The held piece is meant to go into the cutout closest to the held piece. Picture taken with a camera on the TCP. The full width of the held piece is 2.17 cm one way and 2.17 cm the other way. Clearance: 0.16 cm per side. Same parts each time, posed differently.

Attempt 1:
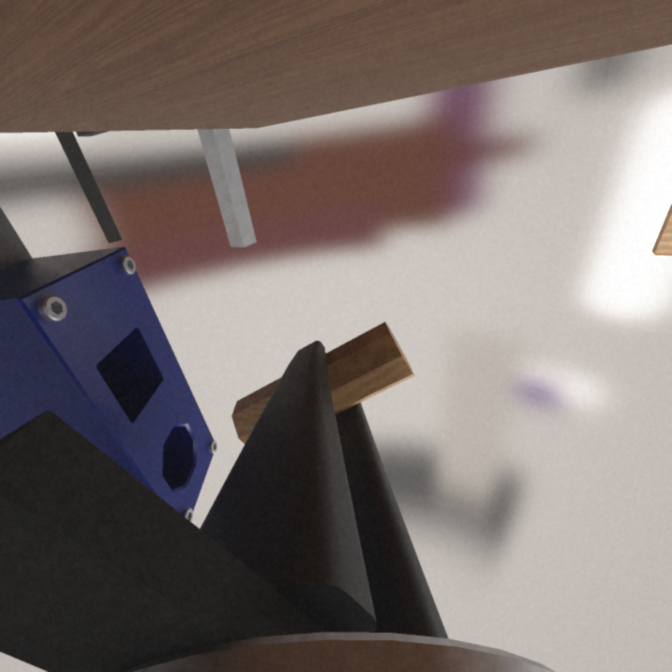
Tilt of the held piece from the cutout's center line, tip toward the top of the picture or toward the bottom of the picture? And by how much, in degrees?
Down, 17.3°
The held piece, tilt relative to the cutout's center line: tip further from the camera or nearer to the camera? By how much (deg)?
Further, 17.0°
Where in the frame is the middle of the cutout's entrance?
[181, 455]
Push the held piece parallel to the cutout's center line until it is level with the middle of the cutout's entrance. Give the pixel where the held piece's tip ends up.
[173, 433]

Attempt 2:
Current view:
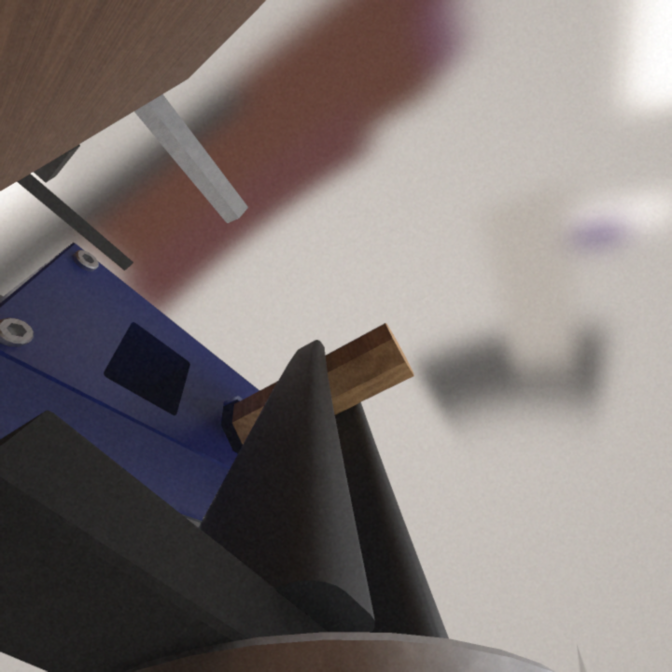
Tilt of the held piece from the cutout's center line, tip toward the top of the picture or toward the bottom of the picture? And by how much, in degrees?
Down, 0.1°
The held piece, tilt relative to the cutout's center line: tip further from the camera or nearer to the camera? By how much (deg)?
Further, 0.1°
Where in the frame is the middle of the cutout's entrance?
[245, 427]
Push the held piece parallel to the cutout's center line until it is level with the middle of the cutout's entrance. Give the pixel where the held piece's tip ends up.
[246, 427]

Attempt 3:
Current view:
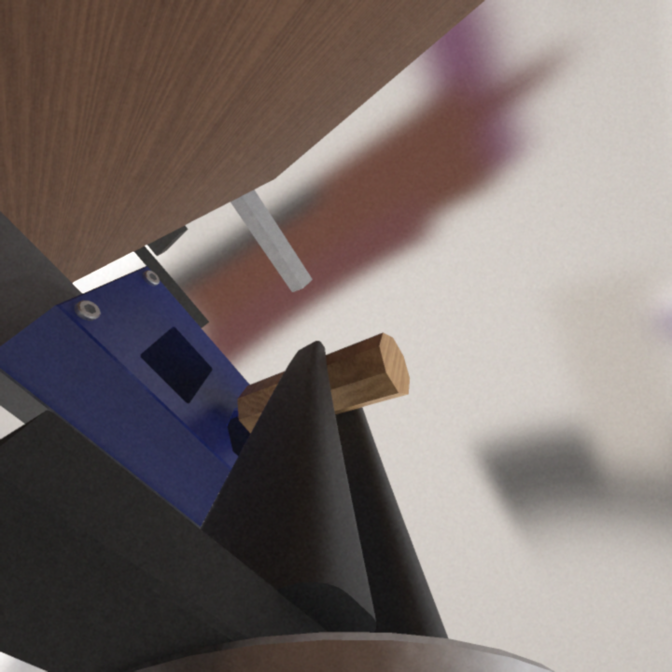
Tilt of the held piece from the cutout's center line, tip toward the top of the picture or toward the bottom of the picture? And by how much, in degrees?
Up, 6.2°
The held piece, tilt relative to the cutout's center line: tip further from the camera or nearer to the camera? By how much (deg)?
Further, 12.5°
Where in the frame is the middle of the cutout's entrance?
[249, 435]
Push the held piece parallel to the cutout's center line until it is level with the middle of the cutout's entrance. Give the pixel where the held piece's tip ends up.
[241, 417]

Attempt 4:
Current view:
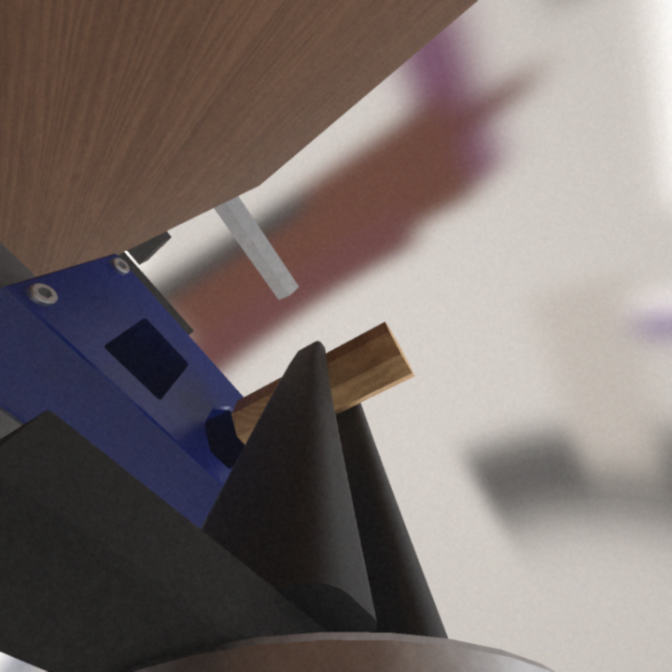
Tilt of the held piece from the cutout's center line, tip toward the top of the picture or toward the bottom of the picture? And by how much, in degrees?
0.0°
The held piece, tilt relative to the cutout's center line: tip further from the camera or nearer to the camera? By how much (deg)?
0.0°
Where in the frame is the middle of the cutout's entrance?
[229, 435]
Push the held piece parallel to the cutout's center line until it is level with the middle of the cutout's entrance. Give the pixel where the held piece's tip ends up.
[229, 435]

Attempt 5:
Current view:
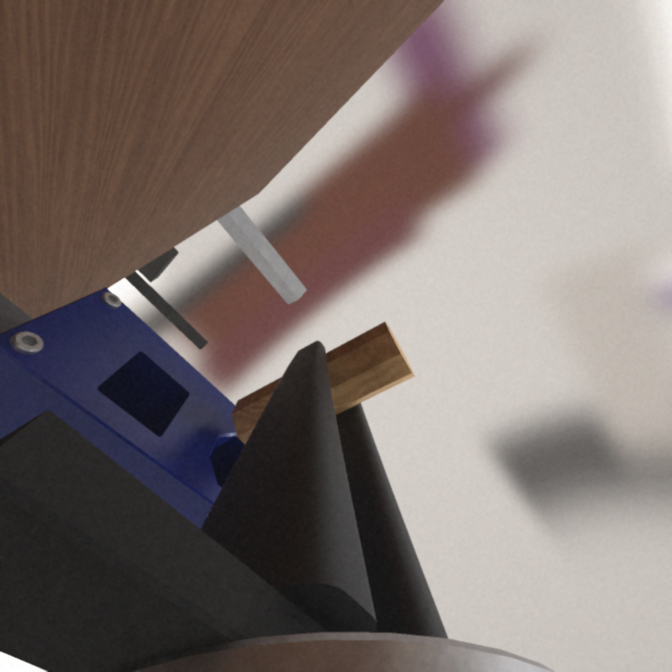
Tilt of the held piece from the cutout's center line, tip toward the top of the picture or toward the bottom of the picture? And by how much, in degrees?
Up, 4.7°
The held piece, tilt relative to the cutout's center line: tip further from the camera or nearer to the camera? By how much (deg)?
Nearer, 2.7°
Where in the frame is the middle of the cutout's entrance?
[238, 464]
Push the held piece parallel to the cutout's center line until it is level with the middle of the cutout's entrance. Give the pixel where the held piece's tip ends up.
[231, 437]

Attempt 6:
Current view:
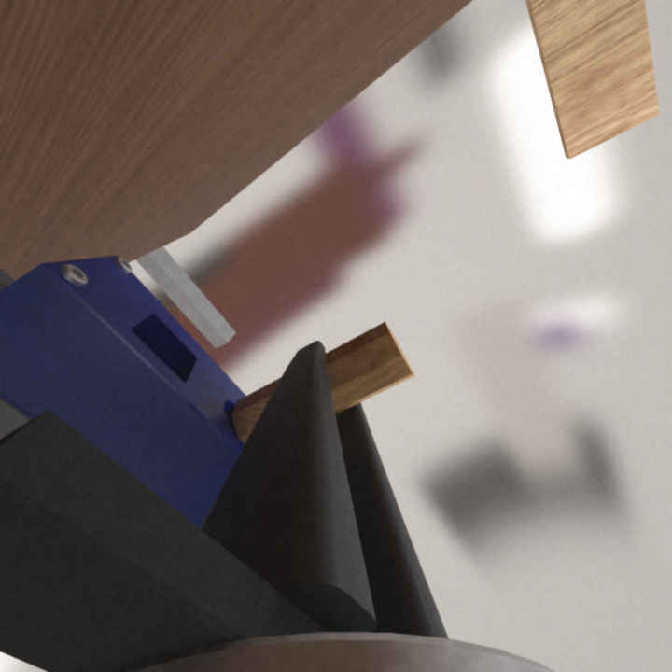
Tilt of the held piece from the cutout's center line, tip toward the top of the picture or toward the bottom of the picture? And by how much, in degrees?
Up, 7.7°
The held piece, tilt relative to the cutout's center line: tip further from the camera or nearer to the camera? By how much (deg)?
Further, 13.2°
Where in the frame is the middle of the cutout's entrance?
[245, 424]
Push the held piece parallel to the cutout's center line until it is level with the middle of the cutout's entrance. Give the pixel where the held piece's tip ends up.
[244, 429]

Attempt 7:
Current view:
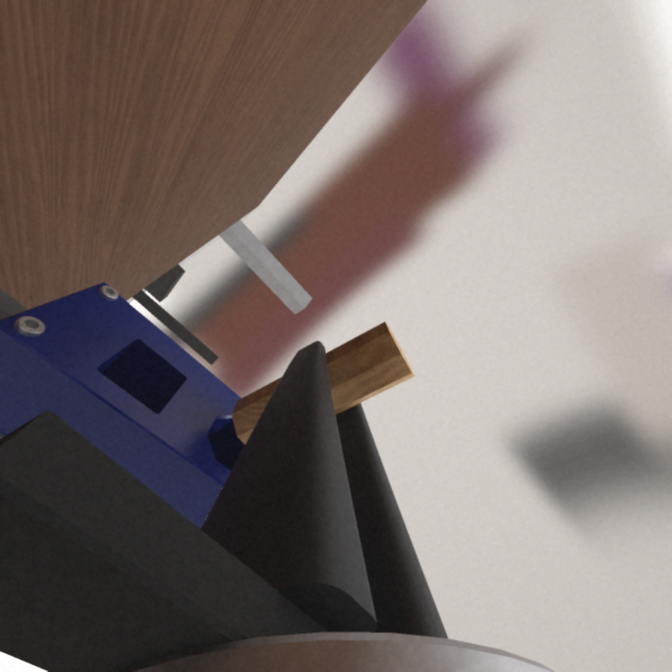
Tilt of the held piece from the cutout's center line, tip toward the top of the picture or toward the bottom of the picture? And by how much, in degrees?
Up, 9.1°
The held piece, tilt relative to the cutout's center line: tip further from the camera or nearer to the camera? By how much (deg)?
Nearer, 3.1°
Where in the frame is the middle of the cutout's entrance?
[236, 443]
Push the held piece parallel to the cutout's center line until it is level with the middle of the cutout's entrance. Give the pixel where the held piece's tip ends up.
[233, 438]

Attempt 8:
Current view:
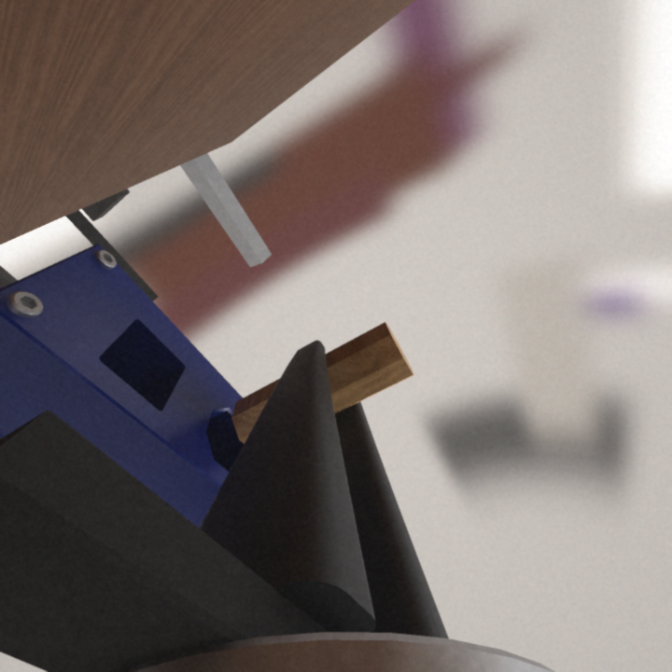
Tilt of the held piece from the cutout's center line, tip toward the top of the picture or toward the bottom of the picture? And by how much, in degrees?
Down, 2.4°
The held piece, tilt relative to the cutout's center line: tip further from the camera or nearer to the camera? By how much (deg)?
Further, 2.6°
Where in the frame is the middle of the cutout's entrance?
[230, 439]
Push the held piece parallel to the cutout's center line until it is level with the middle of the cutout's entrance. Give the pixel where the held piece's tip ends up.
[232, 433]
